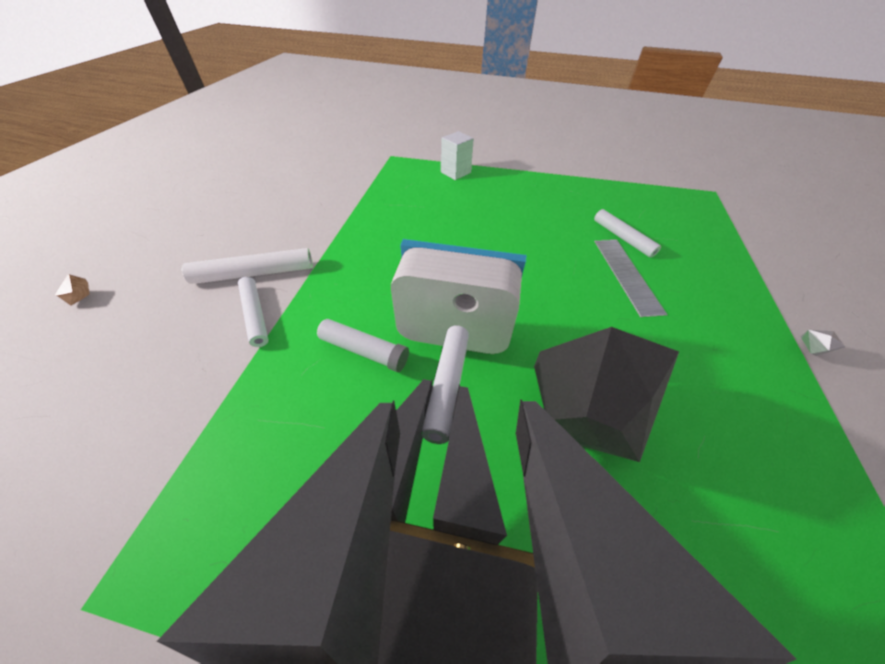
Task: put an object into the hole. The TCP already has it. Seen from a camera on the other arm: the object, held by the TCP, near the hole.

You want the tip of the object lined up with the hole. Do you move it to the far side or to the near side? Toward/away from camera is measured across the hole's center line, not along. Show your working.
Tip at (458, 333), hole at (465, 303)
Gap along the axis ≈ 14.9 mm
Pushed straight in, it lands at (462, 314)
Its miss has a component of 11.5 px to the far side
Scale that way ≈ 1.19 px/mm
Offset = 11.5 / 1.19 = 9.7 mm
Answer: Near side

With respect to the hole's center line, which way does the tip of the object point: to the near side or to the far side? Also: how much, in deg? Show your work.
Tip at (458, 333)
50 mm back along its center line: (441, 408)
If it were straight, that would be at (440, 416)
The difference has a component of 6.9 px to the near side
At about 0.95 px/mm, that's 6.9 / 0.95 = 7.3 mm
Its rear end leans asin(7.3 / 50) = 8° that way, so its tip points to the far side
Answer: 8° to the far side

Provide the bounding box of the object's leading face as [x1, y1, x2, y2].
[447, 325, 468, 341]

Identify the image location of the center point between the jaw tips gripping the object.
(445, 390)

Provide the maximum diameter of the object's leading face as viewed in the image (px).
22

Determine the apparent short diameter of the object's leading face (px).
16

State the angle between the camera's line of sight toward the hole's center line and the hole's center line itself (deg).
46

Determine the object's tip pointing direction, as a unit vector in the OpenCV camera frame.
[0.19, -0.66, 0.72]
